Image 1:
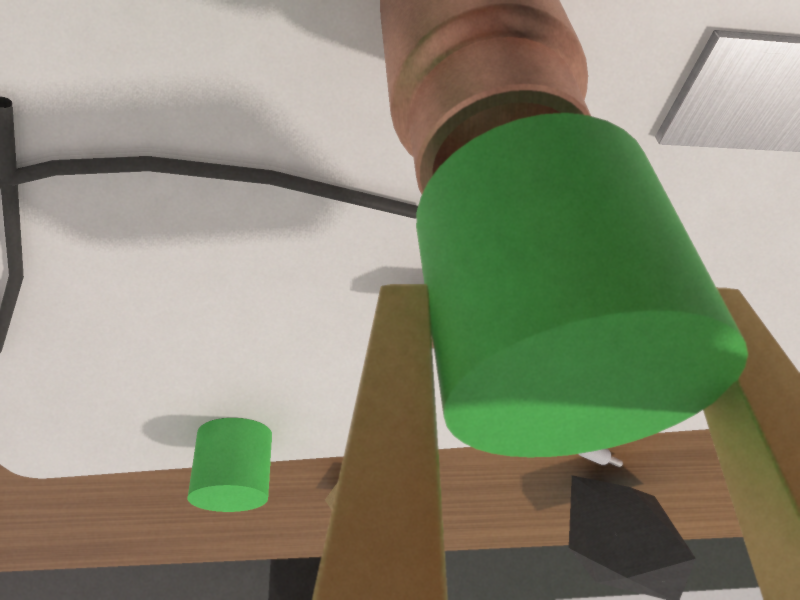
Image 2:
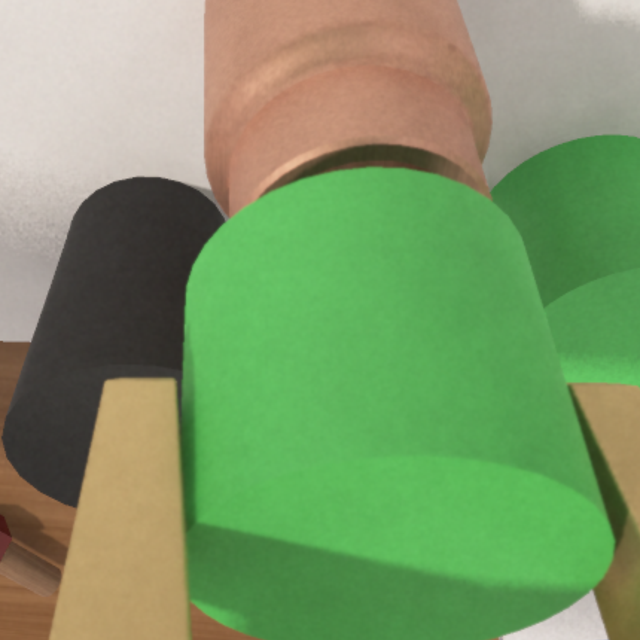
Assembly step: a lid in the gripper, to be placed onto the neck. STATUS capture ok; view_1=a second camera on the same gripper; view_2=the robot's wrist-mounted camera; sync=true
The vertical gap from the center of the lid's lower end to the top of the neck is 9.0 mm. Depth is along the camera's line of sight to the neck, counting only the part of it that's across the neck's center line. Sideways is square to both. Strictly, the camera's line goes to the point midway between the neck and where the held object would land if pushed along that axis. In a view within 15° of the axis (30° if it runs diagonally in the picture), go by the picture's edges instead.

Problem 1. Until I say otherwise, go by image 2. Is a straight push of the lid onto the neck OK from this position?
No. Shift the lid 0.17 cm to the right and 0.13 cm away from the viewer. Then slide it straight on.
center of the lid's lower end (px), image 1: (530, 211)
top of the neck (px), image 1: (506, 167)
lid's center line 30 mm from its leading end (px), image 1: (588, 393)
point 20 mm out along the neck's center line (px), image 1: (533, 265)
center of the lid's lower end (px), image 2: (350, 301)
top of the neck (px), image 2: (359, 247)
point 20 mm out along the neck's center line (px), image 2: (382, 390)
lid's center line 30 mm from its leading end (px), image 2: (382, 566)
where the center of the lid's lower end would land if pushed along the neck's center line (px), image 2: (342, 241)
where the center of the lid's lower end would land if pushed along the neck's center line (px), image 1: (518, 170)
